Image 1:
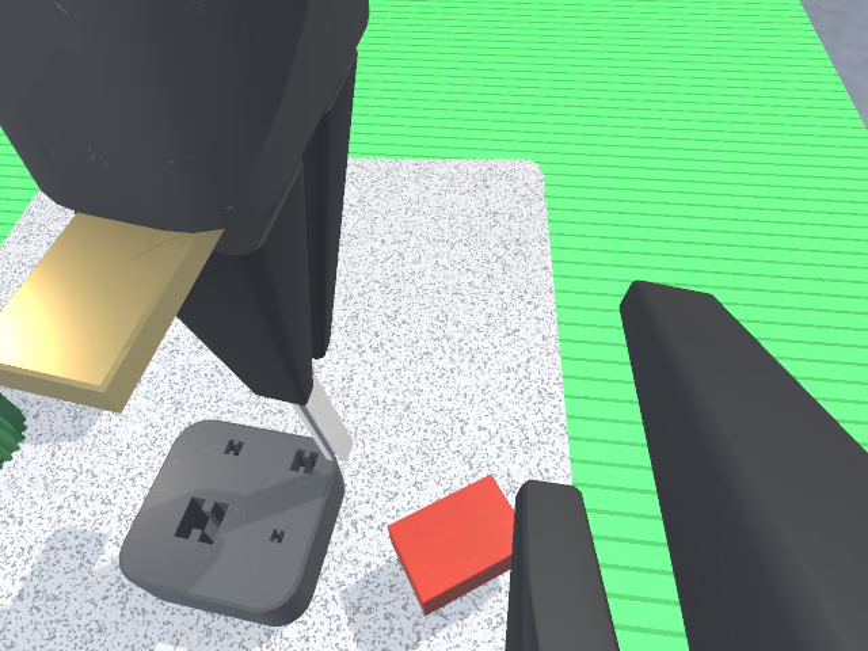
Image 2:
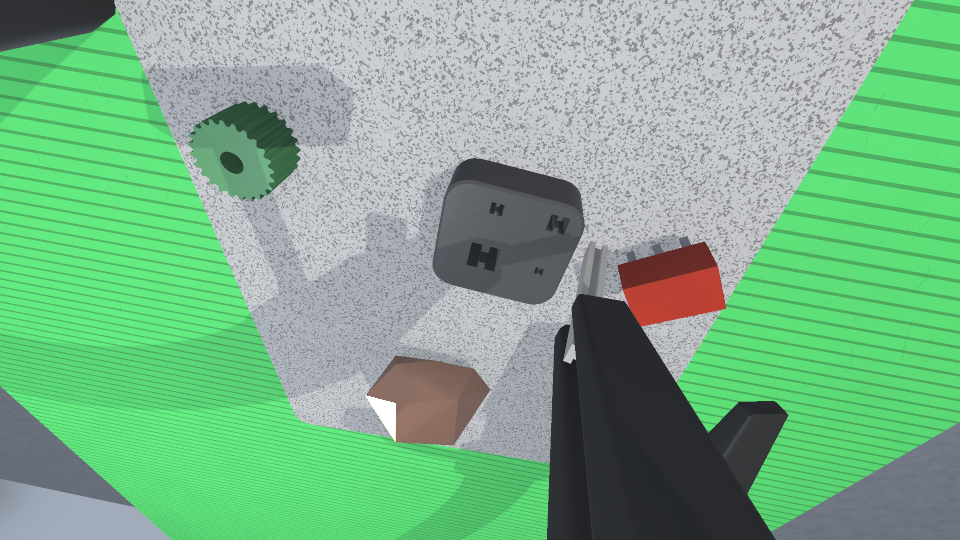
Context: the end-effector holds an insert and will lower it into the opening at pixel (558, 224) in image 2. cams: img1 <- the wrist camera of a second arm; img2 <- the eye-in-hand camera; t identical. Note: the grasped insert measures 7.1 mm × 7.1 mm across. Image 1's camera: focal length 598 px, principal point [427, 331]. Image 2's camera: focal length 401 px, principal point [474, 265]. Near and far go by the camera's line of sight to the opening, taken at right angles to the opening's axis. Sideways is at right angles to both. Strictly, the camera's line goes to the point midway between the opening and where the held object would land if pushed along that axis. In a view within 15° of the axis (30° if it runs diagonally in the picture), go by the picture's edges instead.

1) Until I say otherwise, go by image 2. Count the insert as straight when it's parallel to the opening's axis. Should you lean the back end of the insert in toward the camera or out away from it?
away

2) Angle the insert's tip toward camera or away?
toward

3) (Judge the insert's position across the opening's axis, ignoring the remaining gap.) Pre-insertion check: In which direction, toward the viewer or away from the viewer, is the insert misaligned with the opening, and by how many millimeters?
Away from the viewer, 5.8 mm

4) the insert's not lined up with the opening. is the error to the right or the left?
to the right

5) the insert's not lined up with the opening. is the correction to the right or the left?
to the left

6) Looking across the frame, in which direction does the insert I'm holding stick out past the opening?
To the right.

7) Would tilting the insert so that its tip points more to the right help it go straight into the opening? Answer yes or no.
no

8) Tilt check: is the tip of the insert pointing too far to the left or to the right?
right

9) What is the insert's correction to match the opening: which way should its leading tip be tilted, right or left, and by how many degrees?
Left, 9 degrees
